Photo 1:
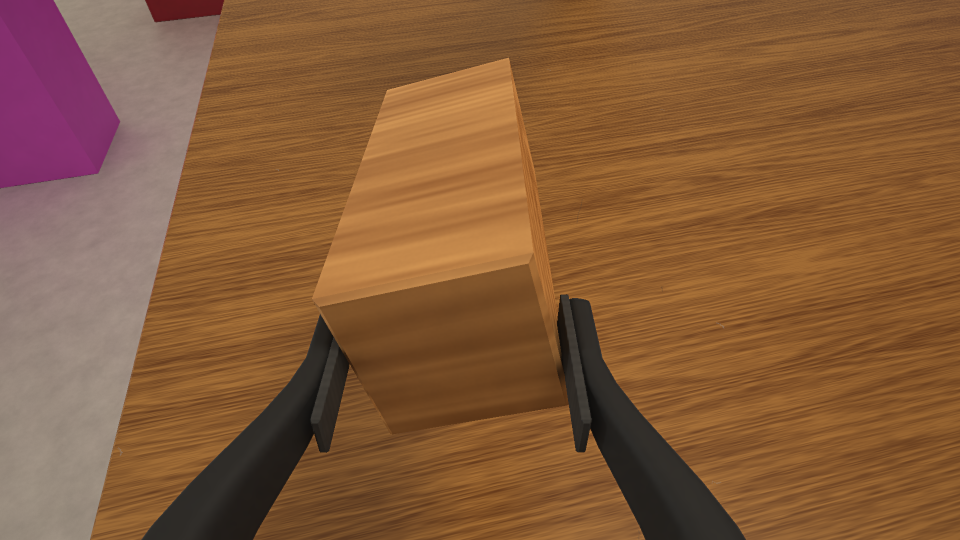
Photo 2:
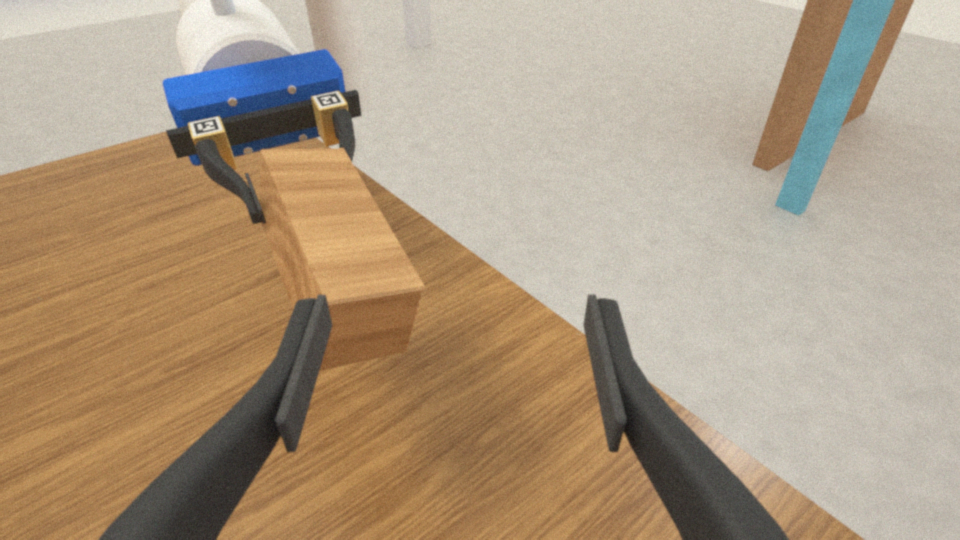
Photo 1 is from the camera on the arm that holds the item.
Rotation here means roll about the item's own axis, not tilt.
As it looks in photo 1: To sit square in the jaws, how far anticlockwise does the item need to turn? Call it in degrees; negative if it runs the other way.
-15
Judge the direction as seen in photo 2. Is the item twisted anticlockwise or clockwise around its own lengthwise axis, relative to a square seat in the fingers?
Clockwise
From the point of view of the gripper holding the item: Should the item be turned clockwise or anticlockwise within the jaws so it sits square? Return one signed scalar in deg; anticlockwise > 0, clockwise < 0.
-15
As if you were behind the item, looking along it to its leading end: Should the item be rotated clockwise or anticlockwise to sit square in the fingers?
Clockwise
